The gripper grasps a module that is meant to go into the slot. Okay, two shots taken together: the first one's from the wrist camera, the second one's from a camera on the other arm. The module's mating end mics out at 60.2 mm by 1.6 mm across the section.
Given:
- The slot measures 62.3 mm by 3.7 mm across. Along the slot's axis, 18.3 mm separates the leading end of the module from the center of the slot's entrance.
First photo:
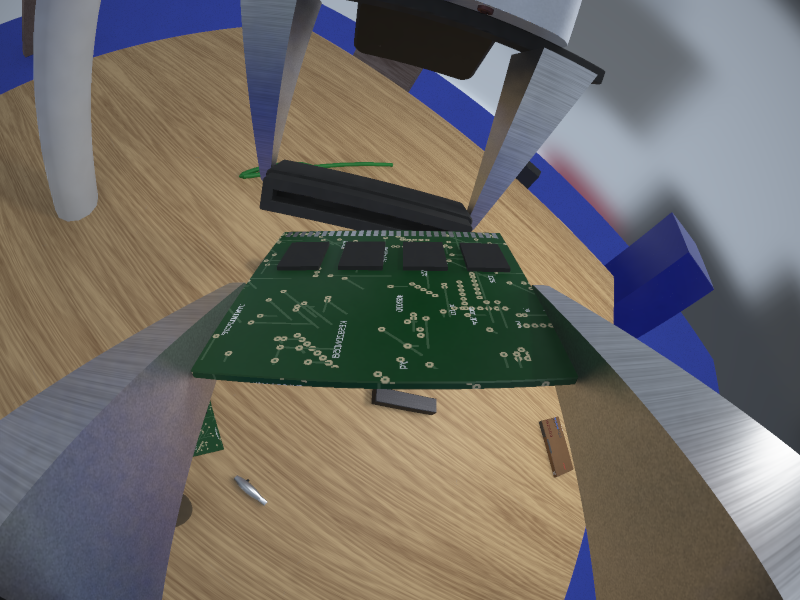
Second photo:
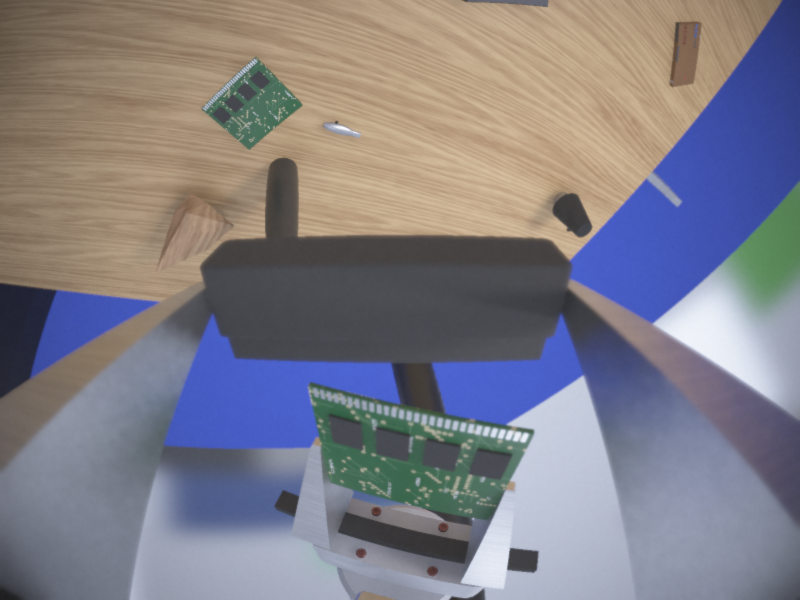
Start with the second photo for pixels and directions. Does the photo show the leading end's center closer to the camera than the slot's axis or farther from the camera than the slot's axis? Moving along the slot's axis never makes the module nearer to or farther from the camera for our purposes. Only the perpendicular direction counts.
closer
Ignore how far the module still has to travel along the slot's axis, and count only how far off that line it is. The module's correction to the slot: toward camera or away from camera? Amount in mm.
Away from camera, 3.0 mm.
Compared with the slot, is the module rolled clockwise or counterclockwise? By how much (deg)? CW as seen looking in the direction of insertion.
15° counterclockwise
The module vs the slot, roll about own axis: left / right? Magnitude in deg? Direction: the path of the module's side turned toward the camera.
15° left
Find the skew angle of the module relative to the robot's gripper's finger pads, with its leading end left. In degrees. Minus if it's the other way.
0
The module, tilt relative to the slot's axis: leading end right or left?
right
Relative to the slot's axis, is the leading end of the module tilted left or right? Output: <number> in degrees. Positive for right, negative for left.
2
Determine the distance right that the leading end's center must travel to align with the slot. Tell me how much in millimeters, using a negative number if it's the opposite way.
-7.6
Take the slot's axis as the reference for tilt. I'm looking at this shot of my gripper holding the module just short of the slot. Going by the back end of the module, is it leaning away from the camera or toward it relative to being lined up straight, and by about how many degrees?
Away from the camera, 2°
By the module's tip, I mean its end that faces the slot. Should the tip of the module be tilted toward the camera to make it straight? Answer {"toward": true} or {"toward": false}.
{"toward": false}
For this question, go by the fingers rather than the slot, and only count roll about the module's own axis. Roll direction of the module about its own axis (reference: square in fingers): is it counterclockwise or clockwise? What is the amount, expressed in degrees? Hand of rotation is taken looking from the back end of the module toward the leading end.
0°
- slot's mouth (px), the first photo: (365, 215)
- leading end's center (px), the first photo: (391, 233)
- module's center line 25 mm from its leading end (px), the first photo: (387, 277)
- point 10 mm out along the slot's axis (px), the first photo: (363, 226)
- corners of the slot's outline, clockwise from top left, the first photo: (272, 189), (459, 234), (455, 244), (271, 200)
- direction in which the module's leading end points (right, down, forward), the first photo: [0.01, -0.54, 0.84]
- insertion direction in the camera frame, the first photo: [-0.03, -0.52, 0.85]
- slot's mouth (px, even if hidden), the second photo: (385, 346)
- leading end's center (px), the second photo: (417, 409)
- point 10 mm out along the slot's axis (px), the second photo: (386, 378)
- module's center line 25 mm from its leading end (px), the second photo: (412, 460)
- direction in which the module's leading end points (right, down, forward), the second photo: [0.03, -0.83, -0.55]
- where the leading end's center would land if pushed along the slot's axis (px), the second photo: (420, 355)
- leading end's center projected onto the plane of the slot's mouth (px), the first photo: (390, 212)
